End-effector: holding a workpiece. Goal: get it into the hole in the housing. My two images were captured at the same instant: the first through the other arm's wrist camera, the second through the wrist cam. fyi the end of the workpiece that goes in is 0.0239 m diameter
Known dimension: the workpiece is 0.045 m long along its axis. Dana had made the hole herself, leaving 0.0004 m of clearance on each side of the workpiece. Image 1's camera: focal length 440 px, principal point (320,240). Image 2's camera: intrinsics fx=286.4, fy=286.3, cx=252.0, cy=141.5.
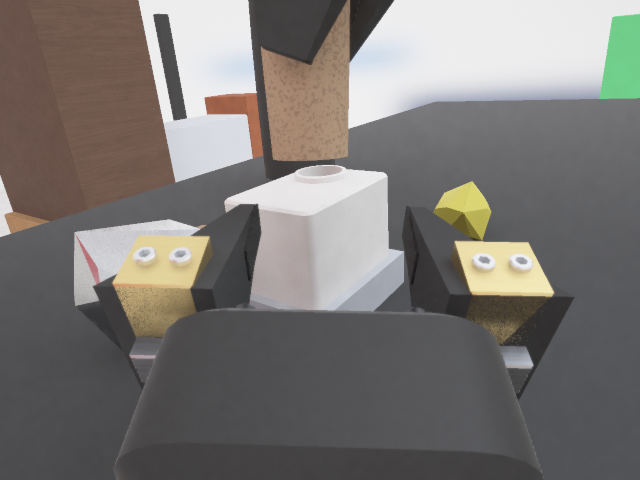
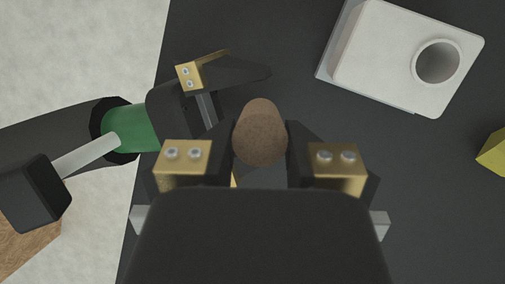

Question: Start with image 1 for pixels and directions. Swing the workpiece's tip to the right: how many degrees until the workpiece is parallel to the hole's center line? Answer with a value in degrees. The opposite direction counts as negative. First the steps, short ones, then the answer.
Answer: Tip at (310,157)
20 mm back along its center line: (307,85)
If it were straight, that would be at (304,85)
The difference has a component of 2.5 px to the right
At about 3.57 px/mm, that's 2.5 / 3.57 = 0.7 mm
Its tail end leans asin(0.7 / 20) = 2° that way, so its tip points to the left
Final answer: 2
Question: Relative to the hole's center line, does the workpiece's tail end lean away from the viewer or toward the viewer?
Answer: Away
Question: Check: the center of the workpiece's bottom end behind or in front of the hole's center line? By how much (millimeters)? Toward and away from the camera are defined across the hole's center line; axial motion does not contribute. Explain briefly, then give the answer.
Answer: Image 1: tip at (310,157), hole at (320,170)
Image 2: tip at (260,116), hole at (437,63)
Let g be the gap along the axis, d the offset away from image 1's camera, and s the offset to the right in image 1
s ≈ -3.3 mm
In image 1 it looks 4.3 mm out along the axis: 0.97 g + 0.23 d = 4.3
In image 2 it looks -78.5 mm out along the axis: 0.4 g + 0.82 d + 0.4 s = -78.5
Solving: g = 30.2 mm, d = -108.9 mm
Final answer: In front, 108.9 mm
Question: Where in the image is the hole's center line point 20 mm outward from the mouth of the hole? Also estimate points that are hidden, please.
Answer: (317,133)
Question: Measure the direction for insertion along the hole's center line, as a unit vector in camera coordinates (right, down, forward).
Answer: [0.07, 0.92, 0.37]
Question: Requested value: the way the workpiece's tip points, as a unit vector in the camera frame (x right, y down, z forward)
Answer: [0.04, 0.96, 0.27]
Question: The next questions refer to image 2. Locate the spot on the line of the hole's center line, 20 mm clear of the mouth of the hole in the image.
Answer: (454,66)
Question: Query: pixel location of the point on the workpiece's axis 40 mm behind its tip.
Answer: (259,137)
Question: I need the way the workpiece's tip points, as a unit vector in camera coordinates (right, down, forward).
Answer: [0.03, -0.33, 0.94]
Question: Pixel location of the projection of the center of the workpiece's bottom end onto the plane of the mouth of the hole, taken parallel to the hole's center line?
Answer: (265,105)
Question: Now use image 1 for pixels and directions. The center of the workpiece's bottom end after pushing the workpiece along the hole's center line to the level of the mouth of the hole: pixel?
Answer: (318,249)
